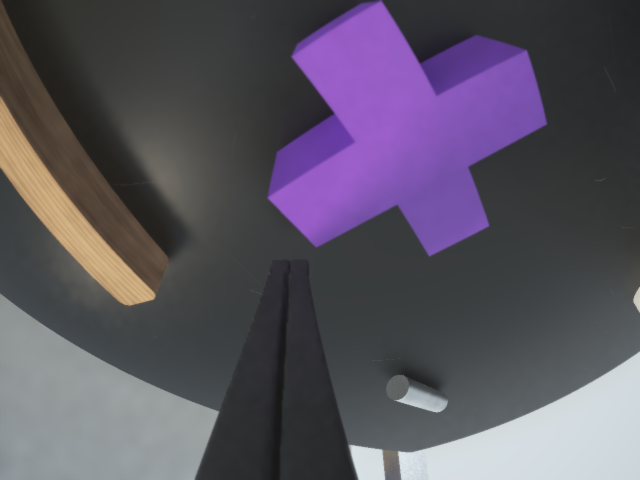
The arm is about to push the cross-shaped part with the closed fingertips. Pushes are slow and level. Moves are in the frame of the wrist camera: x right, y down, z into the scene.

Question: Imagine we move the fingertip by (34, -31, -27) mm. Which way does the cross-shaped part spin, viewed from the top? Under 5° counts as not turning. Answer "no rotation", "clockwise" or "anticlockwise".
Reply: no rotation

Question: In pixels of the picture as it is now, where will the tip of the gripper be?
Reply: (389, 188)
